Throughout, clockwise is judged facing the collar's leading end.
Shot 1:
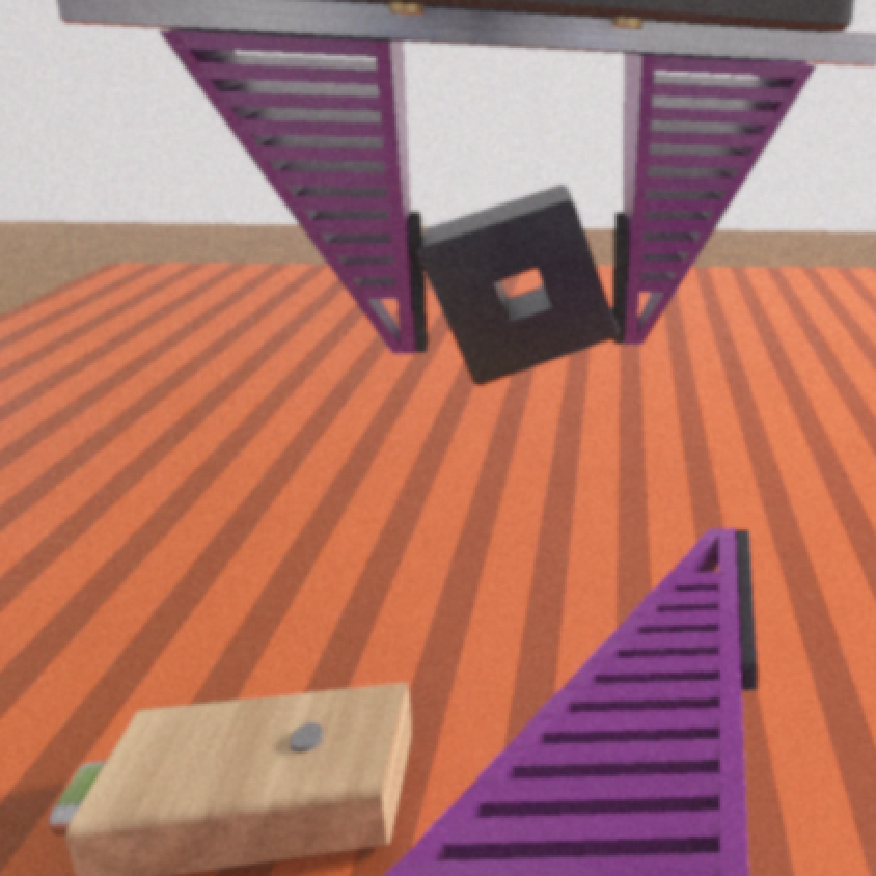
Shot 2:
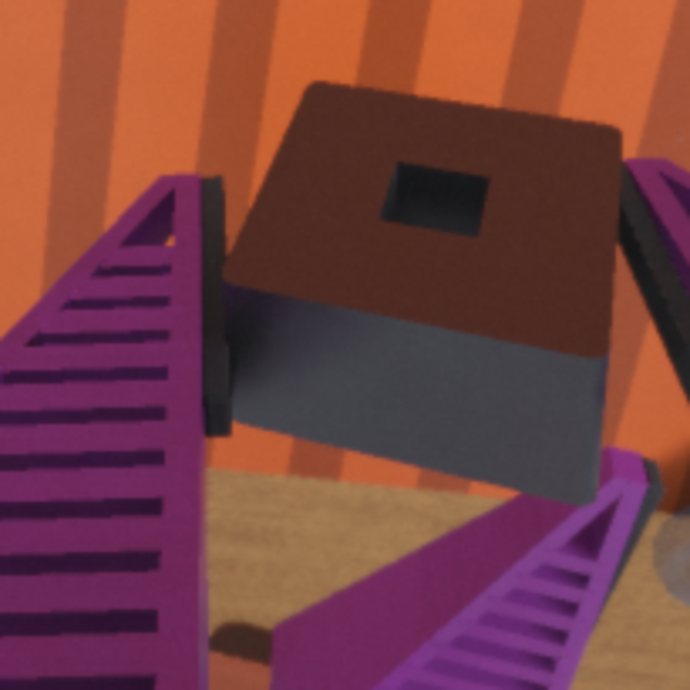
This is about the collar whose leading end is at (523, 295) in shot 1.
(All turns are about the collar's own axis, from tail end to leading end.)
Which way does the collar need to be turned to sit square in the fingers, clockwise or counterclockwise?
Clockwise
